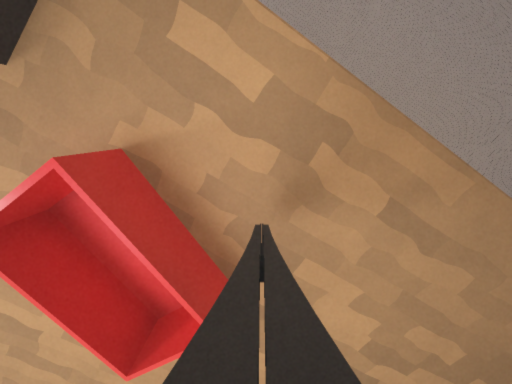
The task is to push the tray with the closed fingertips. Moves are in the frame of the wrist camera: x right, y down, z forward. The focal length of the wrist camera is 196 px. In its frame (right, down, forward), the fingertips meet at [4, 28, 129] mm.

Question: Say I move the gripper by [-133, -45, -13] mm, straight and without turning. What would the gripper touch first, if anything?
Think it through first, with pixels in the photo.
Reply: Path of the gripper's tip: [261, 234] to [37, 162]
Height above the table: 32 mm to 34 mm
After 83 mm, a finger hits the tray at [108, 219].
Answer: The tray

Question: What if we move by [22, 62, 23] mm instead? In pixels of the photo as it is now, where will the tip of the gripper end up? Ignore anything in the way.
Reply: [289, 308]
